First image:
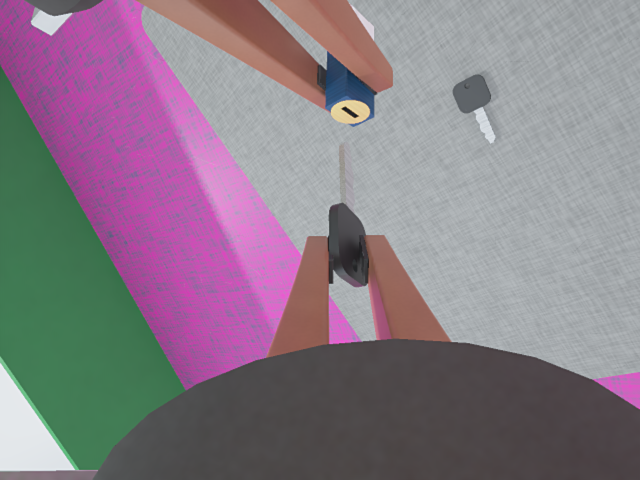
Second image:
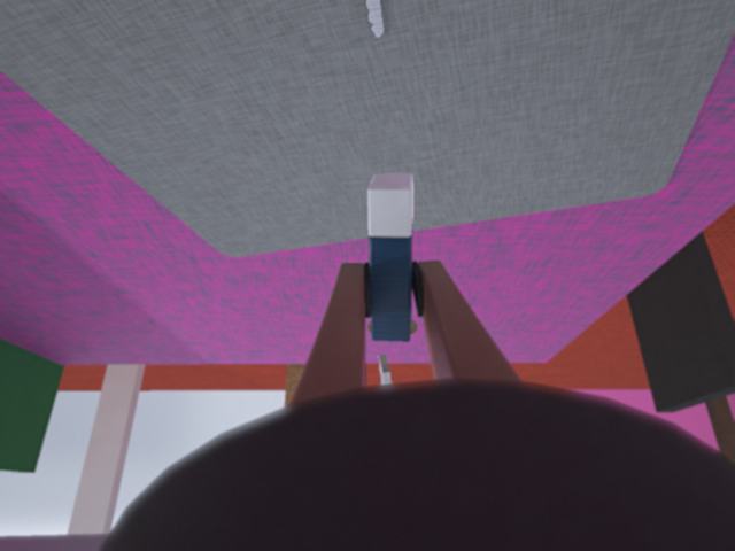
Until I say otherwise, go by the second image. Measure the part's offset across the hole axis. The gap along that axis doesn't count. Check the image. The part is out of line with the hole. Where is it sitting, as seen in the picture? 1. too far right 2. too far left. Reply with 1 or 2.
2
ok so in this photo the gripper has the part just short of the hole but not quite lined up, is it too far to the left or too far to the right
too far to the left
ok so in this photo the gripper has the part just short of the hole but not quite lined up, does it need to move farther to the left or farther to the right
farther to the right
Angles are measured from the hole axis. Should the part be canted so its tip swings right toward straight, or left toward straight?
Right
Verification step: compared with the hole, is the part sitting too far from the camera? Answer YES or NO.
YES
